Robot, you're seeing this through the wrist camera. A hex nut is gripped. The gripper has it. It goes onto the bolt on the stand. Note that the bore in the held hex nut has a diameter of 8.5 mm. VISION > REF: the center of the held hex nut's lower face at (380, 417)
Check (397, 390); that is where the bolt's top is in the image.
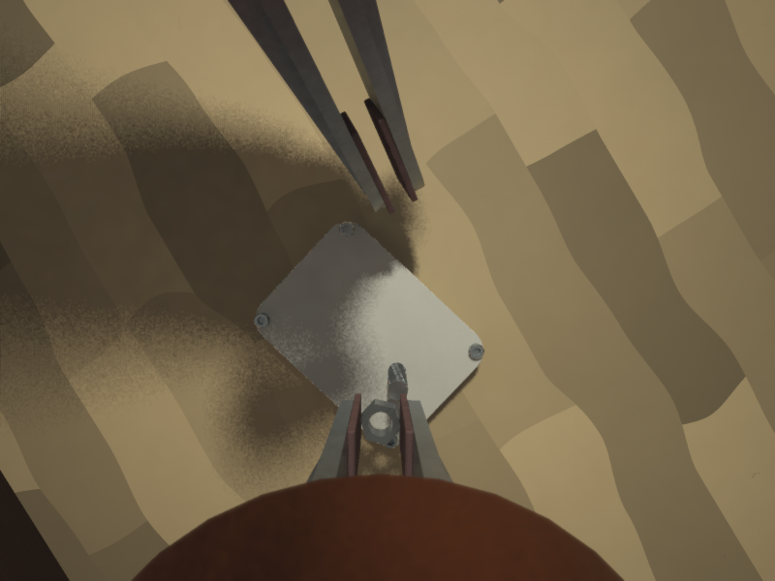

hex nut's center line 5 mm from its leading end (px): (380, 422)
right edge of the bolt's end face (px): (407, 391)
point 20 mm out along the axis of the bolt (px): (398, 410)
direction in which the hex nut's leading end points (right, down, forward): [-0.02, 0.02, 1.00]
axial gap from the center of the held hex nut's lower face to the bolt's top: 0.6 mm
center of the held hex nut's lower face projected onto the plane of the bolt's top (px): (380, 417)

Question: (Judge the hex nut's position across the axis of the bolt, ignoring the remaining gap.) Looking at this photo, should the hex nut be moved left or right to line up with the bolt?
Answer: It should be moved right.

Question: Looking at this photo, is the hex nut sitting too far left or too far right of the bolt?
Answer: It's sitting too far left.

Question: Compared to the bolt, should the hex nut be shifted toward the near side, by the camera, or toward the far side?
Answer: Toward the near side, 10.1 mm.

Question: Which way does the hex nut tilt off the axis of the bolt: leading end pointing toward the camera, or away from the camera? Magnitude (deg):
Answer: away, 3 degrees

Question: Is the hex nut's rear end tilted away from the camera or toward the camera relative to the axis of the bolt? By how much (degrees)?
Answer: toward, 3 degrees
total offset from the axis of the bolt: 11.6 mm
